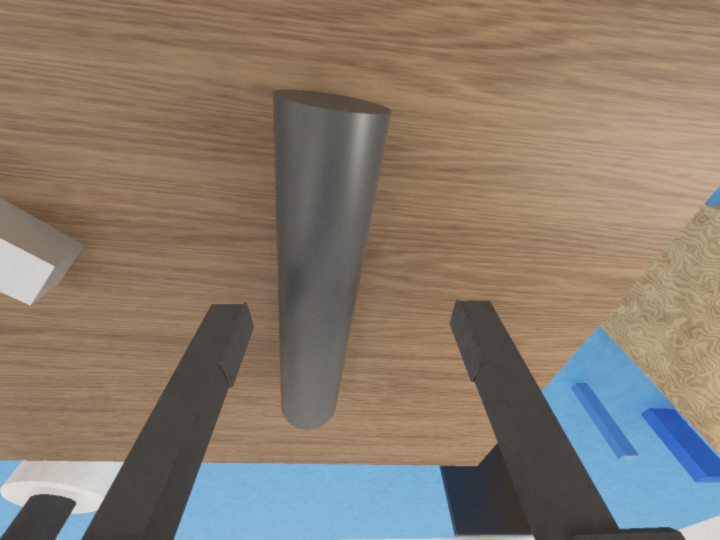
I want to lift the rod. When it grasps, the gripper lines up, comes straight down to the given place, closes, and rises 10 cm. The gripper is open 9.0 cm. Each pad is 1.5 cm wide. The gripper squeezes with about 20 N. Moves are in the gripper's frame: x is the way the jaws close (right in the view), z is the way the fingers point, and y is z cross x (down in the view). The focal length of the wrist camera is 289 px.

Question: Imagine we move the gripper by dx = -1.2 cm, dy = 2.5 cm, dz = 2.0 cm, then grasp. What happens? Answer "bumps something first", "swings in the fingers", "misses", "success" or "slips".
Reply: success

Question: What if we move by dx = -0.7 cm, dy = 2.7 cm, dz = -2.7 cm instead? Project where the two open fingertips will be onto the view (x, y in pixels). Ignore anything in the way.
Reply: [231, 405] and [442, 400]

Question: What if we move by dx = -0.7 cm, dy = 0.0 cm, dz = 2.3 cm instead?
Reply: [249, 281] and [426, 279]

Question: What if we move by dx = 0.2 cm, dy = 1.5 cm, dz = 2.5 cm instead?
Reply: [273, 301] and [438, 299]

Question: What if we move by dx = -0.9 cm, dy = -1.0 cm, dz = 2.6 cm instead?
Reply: [241, 261] and [422, 259]
